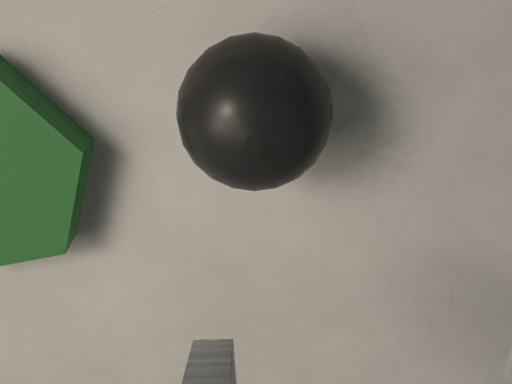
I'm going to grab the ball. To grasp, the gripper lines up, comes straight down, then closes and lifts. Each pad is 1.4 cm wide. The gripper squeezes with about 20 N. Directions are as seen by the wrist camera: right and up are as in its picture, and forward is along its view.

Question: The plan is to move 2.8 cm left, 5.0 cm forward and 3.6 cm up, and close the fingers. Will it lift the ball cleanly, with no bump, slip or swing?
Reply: No.

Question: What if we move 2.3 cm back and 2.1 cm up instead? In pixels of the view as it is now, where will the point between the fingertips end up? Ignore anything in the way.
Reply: (399, 285)

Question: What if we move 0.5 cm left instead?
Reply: (349, 358)

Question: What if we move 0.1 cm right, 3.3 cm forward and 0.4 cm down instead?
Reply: (347, 335)

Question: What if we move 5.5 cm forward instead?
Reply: (334, 305)
